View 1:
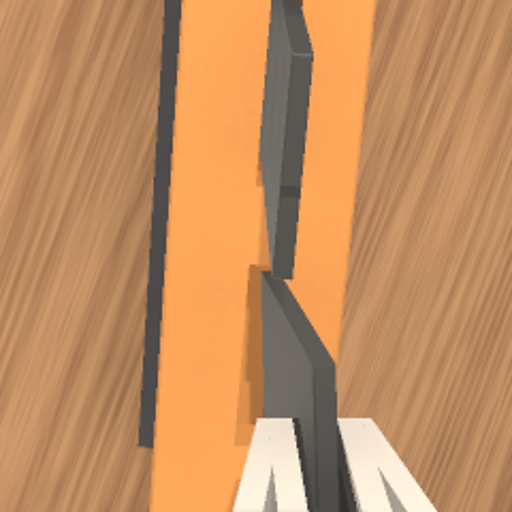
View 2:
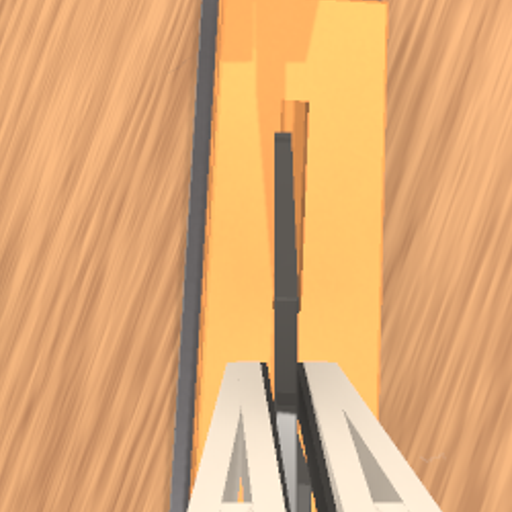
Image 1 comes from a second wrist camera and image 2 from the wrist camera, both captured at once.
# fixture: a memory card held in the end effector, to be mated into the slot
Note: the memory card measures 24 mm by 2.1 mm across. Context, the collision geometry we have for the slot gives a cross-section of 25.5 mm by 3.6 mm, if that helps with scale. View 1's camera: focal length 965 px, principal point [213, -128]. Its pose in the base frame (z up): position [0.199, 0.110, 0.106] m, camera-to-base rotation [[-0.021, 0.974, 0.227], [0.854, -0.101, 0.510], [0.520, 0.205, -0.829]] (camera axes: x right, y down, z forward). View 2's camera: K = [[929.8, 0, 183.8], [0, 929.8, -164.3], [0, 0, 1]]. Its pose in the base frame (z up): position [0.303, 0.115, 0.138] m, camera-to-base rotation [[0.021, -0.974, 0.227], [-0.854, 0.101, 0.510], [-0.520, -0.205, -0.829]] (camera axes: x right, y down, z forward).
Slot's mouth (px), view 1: [256, 357]
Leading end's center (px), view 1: [271, 376]
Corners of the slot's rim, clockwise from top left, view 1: [249, 264], [279, 266], [262, 446], [234, 445]
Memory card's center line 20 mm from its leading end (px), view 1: [303, 451]
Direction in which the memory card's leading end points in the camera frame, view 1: [-0.09, 0.15, 0.98]
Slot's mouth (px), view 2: [291, 203]
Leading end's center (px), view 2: [282, 223]
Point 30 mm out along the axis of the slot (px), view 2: [326, 260]
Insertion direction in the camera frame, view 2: [0.00, 0.20, 0.98]
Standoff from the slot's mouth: 5 mm
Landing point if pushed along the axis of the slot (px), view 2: [278, 215]
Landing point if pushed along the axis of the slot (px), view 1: [269, 347]

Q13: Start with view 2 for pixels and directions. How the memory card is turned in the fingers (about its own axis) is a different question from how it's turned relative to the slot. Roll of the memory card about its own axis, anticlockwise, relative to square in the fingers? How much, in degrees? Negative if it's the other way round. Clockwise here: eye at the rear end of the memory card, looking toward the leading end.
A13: +1

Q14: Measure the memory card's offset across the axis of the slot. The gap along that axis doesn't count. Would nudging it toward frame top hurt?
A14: No

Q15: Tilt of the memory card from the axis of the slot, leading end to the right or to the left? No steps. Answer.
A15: Right

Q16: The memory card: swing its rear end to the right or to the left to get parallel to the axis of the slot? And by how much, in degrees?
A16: 6 degrees right

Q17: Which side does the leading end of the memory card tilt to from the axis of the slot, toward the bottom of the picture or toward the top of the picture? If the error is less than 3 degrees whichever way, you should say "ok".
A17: Up

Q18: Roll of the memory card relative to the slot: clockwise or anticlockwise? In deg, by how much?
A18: 4 degrees anticlockwise

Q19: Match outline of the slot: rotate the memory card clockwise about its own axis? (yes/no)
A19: Yes

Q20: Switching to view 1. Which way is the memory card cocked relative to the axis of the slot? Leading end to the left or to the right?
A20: Left

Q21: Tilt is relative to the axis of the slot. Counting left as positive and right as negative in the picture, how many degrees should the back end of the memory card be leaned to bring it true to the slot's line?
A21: 7°
